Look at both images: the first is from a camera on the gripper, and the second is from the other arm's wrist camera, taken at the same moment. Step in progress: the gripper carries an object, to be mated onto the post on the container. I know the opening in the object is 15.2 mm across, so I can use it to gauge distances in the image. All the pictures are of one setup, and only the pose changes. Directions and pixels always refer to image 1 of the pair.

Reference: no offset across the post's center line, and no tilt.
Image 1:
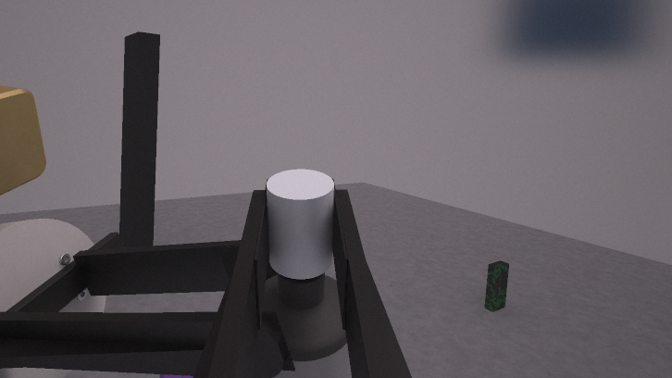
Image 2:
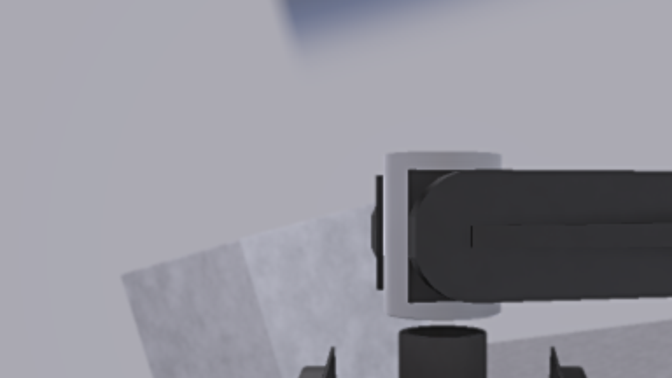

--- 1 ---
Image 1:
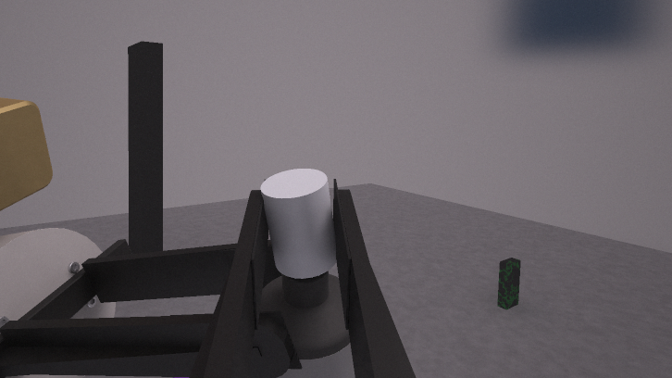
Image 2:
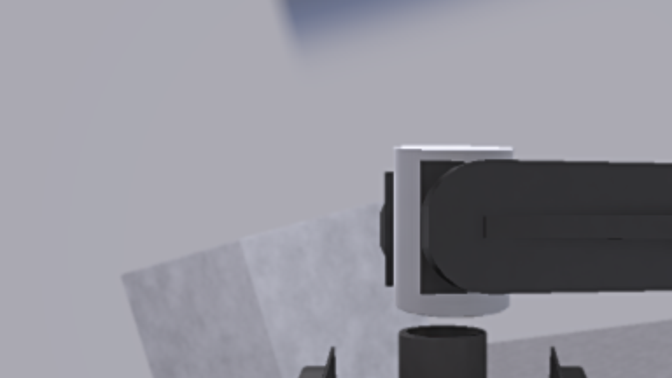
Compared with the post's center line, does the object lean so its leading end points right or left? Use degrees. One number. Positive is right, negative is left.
6

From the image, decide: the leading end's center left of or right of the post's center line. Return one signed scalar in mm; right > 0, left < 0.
0.7

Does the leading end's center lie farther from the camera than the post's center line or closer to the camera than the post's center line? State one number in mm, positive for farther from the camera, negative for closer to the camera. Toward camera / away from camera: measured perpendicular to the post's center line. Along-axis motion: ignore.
-1.7

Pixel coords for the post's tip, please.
(304, 266)

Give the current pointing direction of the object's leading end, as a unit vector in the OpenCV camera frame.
[0.15, 0.94, 0.30]

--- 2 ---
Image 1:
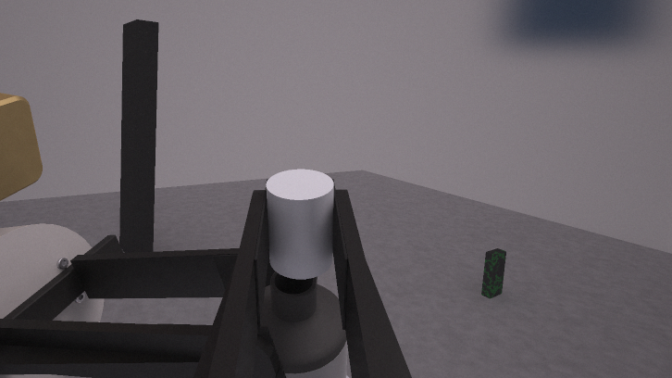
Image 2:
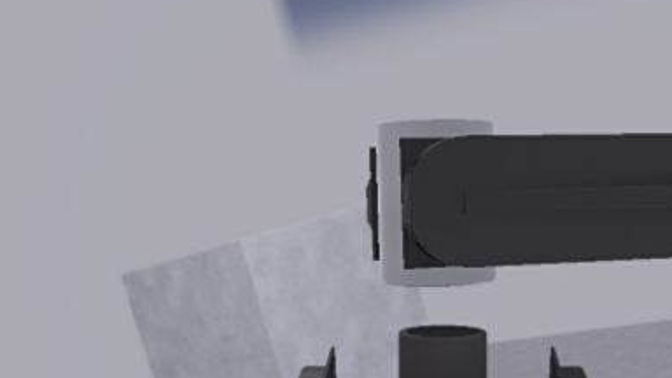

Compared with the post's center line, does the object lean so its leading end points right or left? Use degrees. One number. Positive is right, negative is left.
0

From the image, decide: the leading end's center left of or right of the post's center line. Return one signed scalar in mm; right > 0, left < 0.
2.3

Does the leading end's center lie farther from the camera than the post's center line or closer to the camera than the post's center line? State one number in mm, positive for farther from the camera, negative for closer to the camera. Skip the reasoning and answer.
-0.1

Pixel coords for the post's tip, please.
(293, 280)

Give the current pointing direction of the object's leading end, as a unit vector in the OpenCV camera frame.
[0.02, 0.94, 0.34]

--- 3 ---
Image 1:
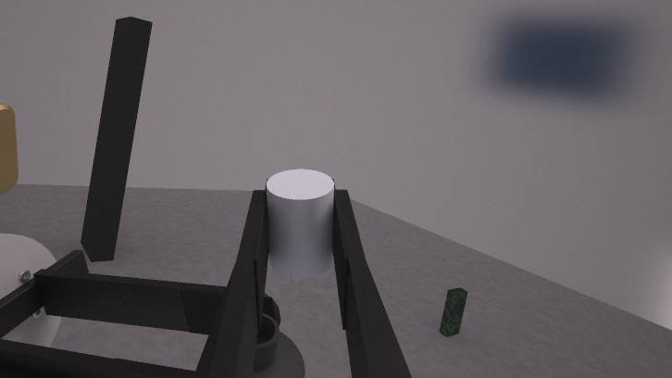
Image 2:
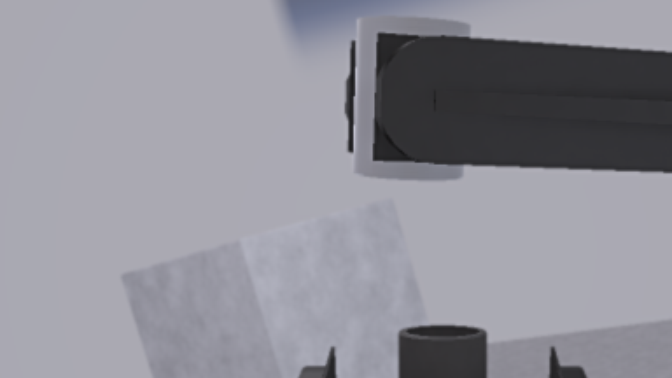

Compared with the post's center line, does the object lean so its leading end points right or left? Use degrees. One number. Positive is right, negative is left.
8

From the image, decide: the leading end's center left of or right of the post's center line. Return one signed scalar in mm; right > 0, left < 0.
10.2

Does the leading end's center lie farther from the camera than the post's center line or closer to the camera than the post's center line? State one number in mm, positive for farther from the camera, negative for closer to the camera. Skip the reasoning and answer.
3.1

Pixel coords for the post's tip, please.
(256, 328)

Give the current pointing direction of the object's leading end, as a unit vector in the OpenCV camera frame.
[0.01, 0.94, 0.34]

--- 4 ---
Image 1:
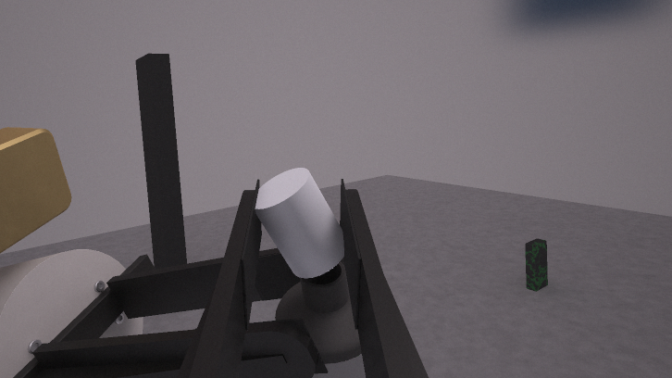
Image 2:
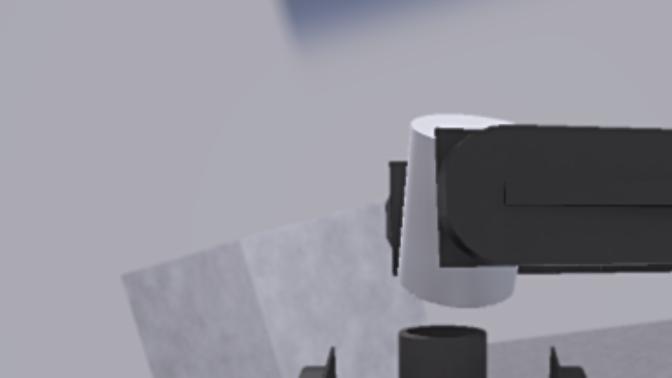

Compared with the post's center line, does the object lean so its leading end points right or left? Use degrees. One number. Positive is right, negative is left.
20

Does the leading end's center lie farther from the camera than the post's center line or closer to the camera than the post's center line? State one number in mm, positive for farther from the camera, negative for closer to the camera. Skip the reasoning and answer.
-2.2

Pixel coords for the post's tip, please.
(322, 271)

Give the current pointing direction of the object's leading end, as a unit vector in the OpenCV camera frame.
[0.47, 0.84, 0.28]
